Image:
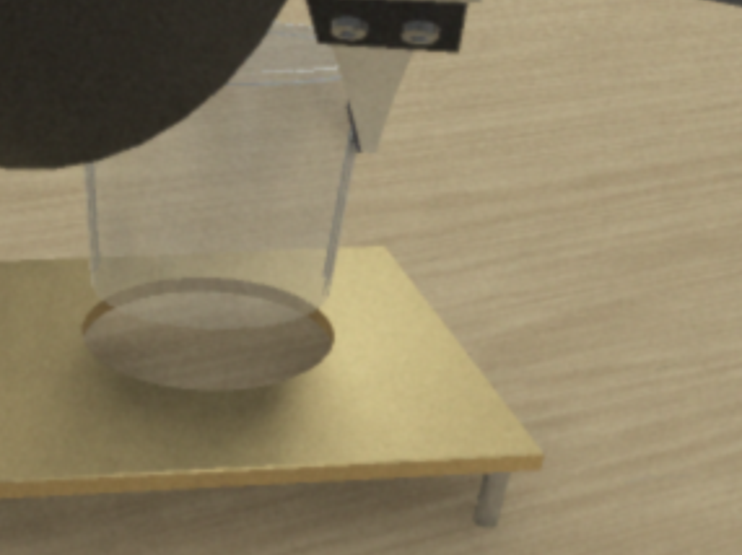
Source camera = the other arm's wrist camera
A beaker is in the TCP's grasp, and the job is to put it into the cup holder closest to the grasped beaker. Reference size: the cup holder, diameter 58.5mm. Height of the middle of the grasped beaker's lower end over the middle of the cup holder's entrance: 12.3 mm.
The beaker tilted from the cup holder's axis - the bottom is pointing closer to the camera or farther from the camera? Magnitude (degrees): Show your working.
If it were straight, the beaker would be seen about 67° from end-on
It's seen about 69° from end-on
Its rear end leans 69 - 67 = 2° farther from the camera, so its bottom points closer to the camera
Answer: closer, 2°
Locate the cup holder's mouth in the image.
[207, 328]
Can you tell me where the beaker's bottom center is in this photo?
[209, 281]
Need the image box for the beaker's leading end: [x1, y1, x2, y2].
[91, 241, 329, 329]
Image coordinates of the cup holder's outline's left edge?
[82, 324]
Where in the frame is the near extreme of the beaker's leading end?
[207, 328]
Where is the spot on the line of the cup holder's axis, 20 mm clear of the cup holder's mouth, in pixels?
[211, 245]
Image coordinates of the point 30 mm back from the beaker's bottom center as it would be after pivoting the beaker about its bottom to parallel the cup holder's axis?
[216, 145]
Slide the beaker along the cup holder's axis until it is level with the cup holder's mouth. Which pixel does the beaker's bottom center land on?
[207, 330]
